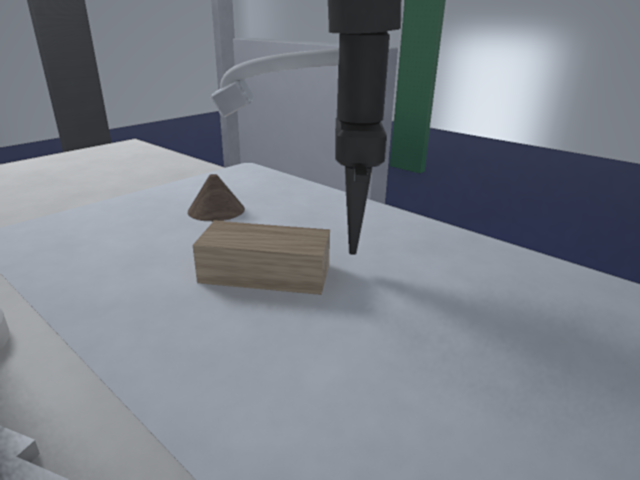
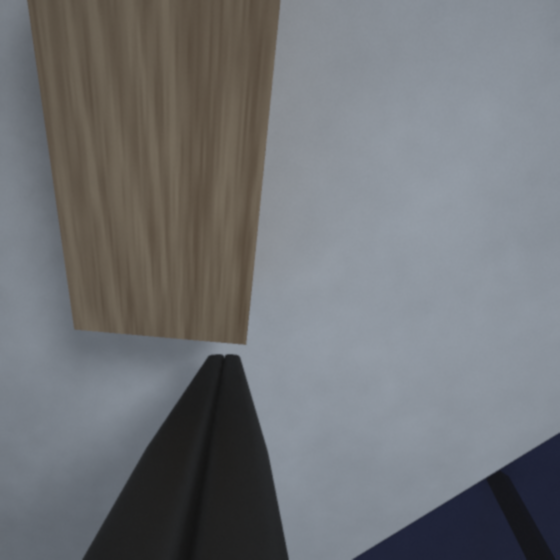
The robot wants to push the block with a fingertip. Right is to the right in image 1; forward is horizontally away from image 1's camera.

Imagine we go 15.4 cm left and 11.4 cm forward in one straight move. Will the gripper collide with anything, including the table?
Yes.
